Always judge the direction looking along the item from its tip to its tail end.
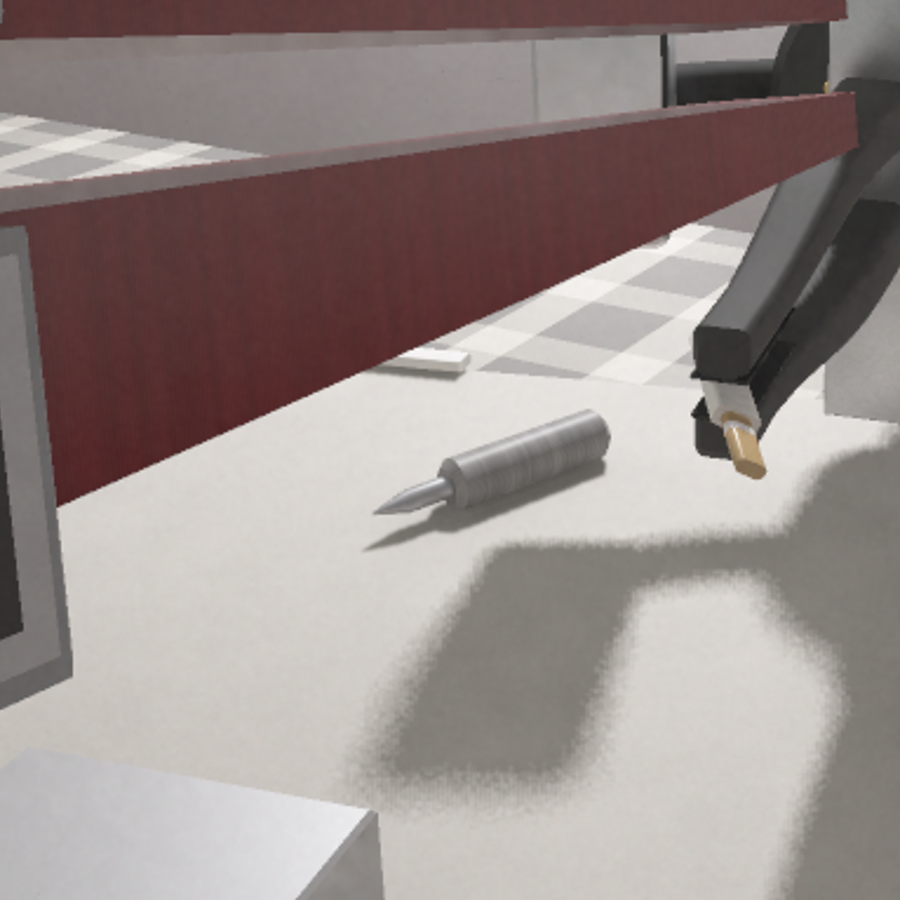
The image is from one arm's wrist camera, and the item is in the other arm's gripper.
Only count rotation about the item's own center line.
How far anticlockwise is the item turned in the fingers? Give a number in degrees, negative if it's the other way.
-30

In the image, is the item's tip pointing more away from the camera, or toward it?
toward

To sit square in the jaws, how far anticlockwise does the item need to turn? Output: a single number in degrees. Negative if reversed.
30
